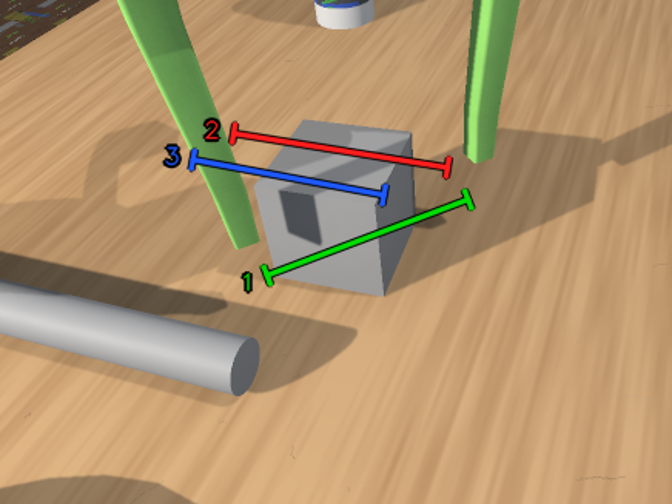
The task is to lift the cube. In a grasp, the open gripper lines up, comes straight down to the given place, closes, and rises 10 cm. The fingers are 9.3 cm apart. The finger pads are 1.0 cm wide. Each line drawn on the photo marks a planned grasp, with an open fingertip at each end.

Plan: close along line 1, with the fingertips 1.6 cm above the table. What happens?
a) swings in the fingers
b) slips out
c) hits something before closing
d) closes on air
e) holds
b
